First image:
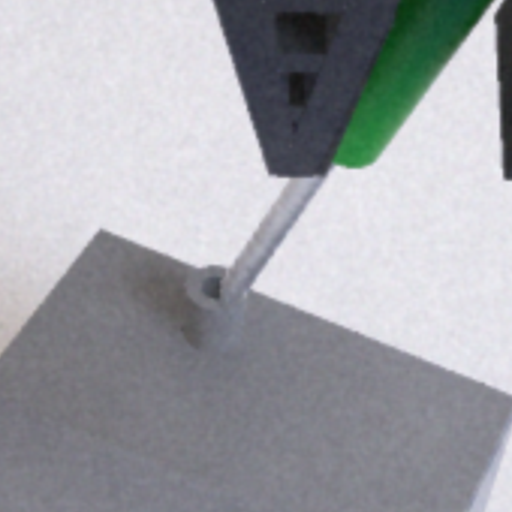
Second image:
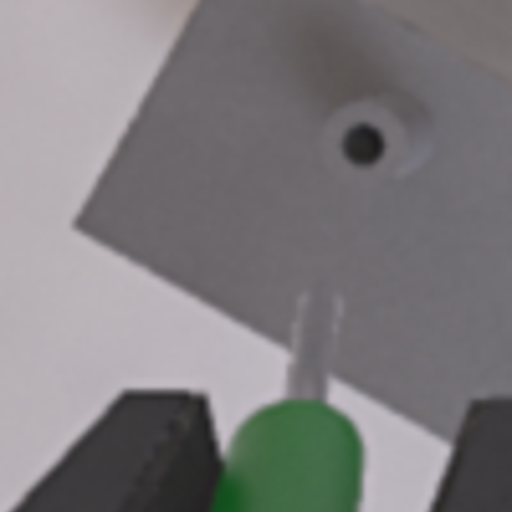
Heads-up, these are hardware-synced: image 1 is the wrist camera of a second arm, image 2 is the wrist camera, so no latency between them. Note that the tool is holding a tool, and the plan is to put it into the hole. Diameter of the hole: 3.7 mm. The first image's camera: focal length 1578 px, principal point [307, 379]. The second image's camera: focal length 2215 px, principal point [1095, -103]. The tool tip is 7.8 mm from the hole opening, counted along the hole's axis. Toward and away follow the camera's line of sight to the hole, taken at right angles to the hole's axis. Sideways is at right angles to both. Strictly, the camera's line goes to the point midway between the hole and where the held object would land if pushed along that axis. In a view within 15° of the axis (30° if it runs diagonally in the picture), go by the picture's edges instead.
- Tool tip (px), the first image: [220, 307]
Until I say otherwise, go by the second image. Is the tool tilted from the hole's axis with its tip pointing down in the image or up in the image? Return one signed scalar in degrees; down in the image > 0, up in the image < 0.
-15.8
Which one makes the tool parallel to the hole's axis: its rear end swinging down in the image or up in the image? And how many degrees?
15.8° up
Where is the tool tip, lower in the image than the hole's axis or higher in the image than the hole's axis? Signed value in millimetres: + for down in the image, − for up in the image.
+8.6
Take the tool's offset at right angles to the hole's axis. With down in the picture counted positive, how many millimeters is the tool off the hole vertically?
8.6 mm
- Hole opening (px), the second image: [363, 145]
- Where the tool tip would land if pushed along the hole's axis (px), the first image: [216, 352]
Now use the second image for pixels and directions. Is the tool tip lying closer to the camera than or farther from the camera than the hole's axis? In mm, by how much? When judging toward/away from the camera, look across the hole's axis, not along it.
5.2 mm farther
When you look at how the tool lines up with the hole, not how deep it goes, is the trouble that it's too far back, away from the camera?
Yes
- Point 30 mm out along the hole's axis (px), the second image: [217, 208]
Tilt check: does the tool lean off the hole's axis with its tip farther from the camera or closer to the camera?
Farther
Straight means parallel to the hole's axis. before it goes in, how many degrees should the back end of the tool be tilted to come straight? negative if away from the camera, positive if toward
-10.8°
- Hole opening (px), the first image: [216, 287]
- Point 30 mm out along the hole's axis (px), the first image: [233, 93]
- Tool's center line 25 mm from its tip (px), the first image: [308, 177]
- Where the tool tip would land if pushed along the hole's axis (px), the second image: [356, 264]
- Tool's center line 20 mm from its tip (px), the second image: [307, 383]
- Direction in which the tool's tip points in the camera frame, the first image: [-0.39, 0.48, 0.79]
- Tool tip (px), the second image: [323, 283]
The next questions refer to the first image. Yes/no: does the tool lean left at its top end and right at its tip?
no
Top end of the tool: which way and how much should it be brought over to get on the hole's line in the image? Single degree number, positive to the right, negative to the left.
-17.6°
